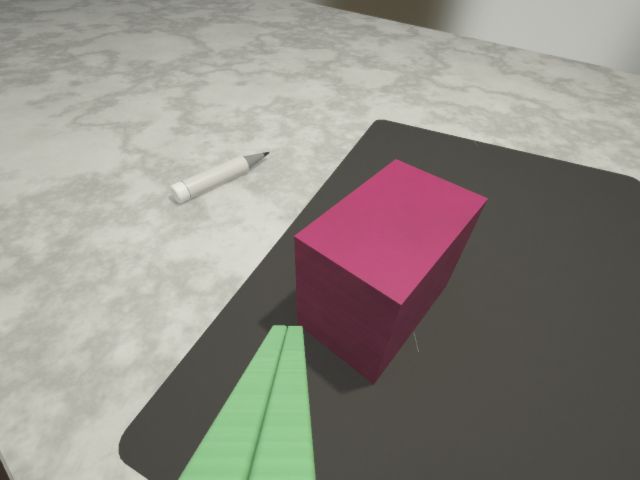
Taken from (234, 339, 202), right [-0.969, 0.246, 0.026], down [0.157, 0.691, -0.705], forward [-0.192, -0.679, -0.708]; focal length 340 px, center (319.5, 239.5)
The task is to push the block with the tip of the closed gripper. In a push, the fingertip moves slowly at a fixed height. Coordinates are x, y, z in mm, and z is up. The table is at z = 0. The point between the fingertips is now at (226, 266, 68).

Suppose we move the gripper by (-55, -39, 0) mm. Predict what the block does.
It slides along with almost no turn.

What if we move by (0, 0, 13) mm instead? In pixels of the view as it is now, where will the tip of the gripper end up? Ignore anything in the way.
(286, 323)

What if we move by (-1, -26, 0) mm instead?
(278, 291)

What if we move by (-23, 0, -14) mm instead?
(337, 344)

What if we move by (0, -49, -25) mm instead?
(273, 286)

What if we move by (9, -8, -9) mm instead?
(266, 338)

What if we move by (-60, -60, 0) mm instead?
(371, 226)

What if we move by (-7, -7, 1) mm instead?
(300, 322)

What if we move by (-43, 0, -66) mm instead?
(363, 380)
